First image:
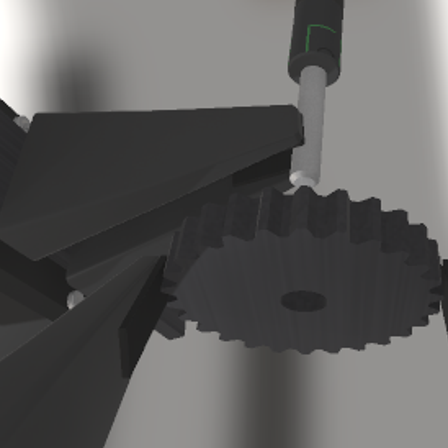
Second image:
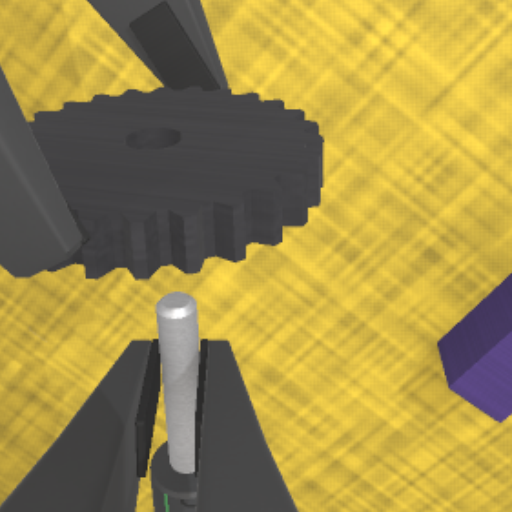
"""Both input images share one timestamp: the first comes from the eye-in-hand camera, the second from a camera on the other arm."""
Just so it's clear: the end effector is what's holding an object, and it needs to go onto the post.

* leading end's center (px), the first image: [306, 261]
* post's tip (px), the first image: [304, 183]
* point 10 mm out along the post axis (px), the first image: [301, 222]
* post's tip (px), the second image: [175, 300]
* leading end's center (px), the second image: [157, 184]
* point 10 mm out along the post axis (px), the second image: [171, 248]
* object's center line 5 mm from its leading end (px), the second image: [154, 155]
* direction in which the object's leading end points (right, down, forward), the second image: [0.04, 0.94, 0.33]
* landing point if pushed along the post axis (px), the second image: [166, 290]
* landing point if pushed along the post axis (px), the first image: [313, 176]
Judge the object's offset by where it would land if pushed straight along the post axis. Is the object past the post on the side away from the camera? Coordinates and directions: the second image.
Yes
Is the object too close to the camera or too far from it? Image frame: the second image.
Too far
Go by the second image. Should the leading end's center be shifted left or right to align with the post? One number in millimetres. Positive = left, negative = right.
-1.5
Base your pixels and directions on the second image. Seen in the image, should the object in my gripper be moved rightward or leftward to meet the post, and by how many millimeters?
Rightward, 1.5 mm
